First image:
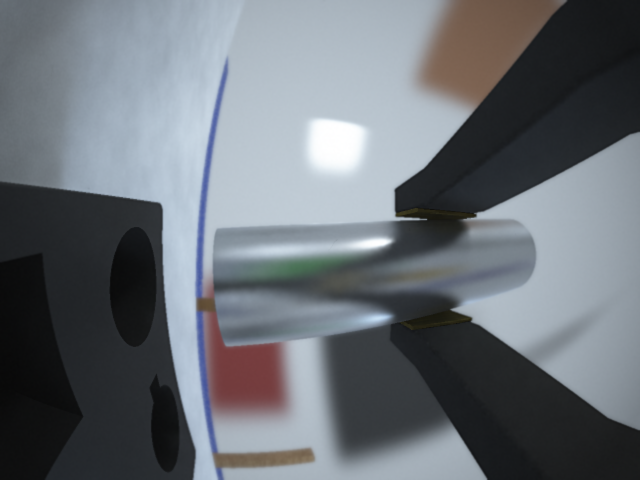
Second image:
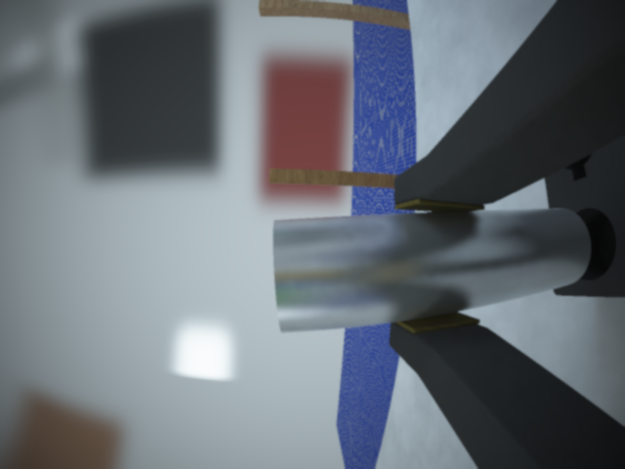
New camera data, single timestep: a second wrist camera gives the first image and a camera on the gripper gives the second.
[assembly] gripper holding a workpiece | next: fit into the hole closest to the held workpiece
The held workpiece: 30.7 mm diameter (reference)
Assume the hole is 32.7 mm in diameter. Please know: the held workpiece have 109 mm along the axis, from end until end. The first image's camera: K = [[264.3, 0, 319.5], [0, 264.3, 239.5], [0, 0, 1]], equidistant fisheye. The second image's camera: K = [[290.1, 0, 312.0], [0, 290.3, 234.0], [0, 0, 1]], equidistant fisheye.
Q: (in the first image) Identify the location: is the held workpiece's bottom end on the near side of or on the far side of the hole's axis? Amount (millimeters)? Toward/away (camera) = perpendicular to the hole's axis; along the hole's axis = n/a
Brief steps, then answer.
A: The first image: tip at (222, 287), hole at (137, 287)
The second image: tip at (561, 246), hole at (588, 244)
Let g be the gap along the axis, d the offset away from the first image's camera, and s the offset downward in the first image
s ≈ -0.9 mm
In the first image it looks 22.0 mm out along the axis: 0.91 g + 0.41 d = 22.0
In the second image it looks 11.9 mm out along the axis: 0.53 g + 0.84 d - 0.14 s = 11.9
Solving: g = 25.0 mm, d = -1.7 mm
Answer: 1.7 mm to the near side

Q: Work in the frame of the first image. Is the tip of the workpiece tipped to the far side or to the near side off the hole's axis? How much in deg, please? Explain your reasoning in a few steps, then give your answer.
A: Tip at (222, 287)
50 mm back along its center line: (395, 271)
If it were straight, that would be at (395, 284)
The difference has a component of 1.5 px to the near side
At about 1.71 px/mm, that's 1.5 / 1.71 = 0.9 mm
Its back end leans asin(0.9 / 50) = 1° that way, so its tip points to the far side
Answer: 1° to the far side

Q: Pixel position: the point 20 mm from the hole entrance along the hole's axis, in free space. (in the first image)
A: (205, 290)

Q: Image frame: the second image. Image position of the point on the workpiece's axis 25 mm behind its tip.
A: (522, 252)

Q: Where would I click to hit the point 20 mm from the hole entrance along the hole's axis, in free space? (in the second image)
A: (565, 244)

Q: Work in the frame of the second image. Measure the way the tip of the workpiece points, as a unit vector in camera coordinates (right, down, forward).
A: [1.00, -0.06, 0.07]

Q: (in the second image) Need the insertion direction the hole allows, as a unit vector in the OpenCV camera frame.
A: [1.00, 0.02, 0.06]

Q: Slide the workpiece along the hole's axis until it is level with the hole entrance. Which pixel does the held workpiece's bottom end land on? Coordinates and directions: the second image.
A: (590, 246)

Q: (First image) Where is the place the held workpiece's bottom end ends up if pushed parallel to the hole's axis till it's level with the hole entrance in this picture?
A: (135, 283)
